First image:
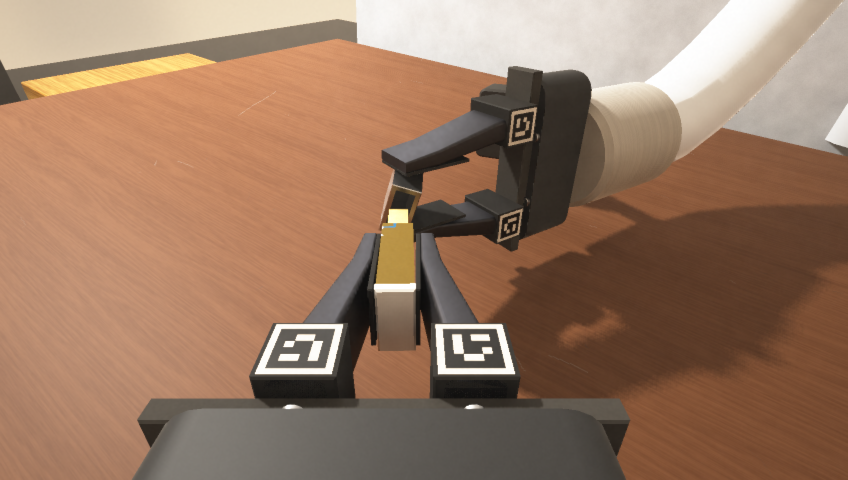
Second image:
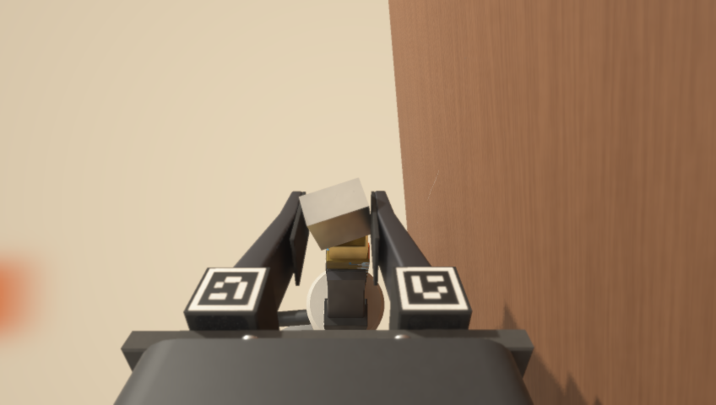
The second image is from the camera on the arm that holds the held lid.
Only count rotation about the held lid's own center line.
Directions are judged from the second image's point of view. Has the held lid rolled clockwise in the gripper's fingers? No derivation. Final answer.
no
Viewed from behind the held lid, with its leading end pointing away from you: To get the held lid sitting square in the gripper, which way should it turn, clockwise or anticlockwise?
clockwise
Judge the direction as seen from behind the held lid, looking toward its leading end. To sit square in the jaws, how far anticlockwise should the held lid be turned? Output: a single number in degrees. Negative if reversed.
-17
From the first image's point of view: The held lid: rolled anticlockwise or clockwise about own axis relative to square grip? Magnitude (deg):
clockwise, 17°
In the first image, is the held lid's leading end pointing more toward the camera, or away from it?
toward
